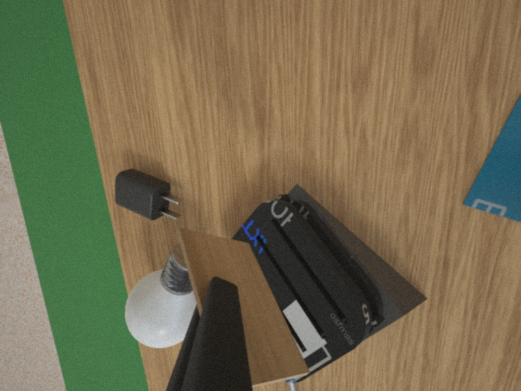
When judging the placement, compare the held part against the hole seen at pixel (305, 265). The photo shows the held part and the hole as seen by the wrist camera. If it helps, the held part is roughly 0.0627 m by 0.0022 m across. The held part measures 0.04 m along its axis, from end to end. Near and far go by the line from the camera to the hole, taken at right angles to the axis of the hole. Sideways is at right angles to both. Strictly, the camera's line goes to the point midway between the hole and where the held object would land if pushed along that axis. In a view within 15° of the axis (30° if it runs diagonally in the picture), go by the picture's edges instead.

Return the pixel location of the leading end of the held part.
(273, 298)

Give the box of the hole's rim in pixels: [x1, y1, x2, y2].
[270, 216, 348, 324]

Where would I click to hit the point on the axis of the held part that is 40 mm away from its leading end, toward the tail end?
(197, 294)

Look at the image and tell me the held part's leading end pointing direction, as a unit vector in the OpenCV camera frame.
[0.69, 0.27, 0.67]

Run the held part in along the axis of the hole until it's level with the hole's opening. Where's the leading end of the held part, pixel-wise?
(307, 282)

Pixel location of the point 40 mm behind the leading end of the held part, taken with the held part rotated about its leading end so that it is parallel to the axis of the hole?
(199, 333)

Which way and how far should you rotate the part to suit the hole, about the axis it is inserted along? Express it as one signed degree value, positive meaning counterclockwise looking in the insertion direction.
-4°

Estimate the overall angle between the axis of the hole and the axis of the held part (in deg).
18°
